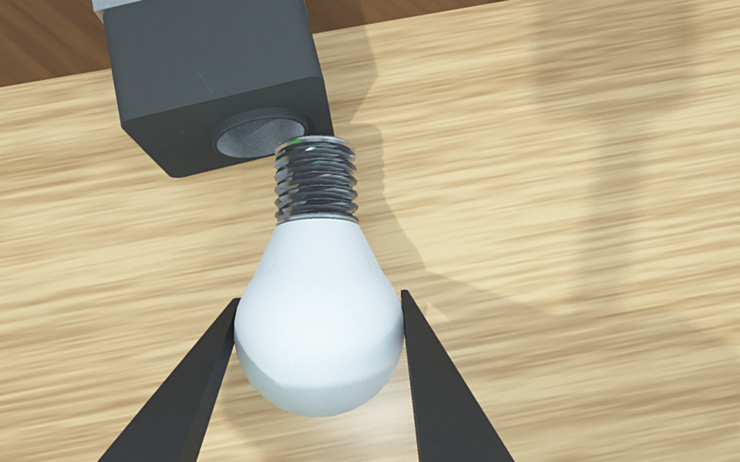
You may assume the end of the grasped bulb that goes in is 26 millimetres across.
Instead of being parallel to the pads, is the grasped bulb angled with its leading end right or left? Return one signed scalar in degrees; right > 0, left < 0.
0
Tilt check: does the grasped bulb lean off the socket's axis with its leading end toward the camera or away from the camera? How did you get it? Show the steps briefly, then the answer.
If it were straight, the grasped bulb would be seen about 68° from end-on
It's seen about 70° from end-on
Its back end leans 70 - 68 = 2° away from the camera, so its leading end points toward the camera
So: toward
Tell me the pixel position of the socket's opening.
(261, 139)
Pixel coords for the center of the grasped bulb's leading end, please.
(315, 148)
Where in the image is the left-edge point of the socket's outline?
(217, 148)
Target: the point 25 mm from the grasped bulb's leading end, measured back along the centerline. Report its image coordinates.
(317, 226)
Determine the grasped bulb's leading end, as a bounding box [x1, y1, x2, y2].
[277, 134, 352, 160]
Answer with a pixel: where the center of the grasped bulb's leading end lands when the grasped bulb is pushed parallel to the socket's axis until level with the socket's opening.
(310, 128)
